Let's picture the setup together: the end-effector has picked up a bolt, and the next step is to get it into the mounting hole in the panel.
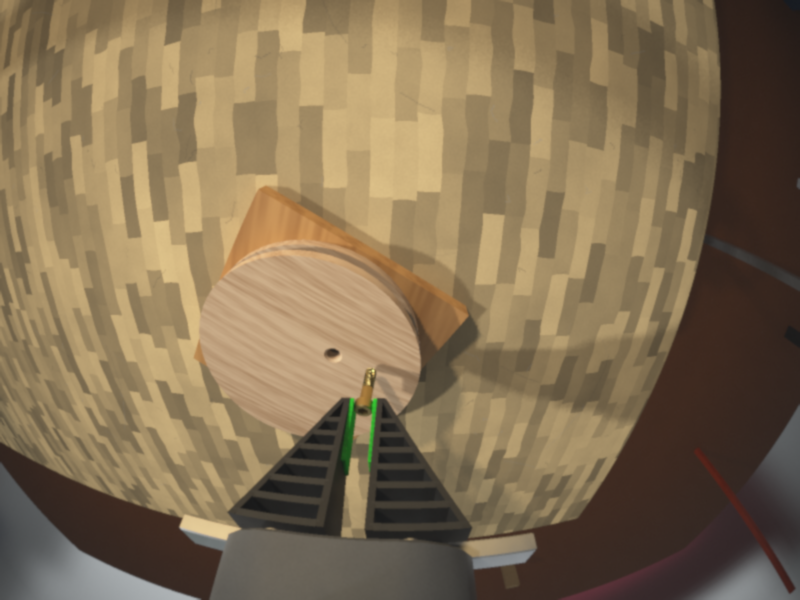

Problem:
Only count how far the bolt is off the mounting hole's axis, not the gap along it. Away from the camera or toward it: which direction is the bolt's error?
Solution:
Away from the camera.
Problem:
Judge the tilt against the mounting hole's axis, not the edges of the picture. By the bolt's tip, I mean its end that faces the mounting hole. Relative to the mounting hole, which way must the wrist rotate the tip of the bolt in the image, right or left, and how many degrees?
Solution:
Left, 4 degrees
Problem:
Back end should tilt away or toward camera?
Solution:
toward
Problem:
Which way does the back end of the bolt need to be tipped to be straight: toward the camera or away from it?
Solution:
The back end needs to be tipped toward the camera.
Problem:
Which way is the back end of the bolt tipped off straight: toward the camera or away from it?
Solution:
The back end is tipped away from the camera.
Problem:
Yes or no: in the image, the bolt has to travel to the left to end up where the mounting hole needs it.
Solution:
Yes
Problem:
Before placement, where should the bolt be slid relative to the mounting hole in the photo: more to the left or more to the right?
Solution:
It should be slid more to the left.
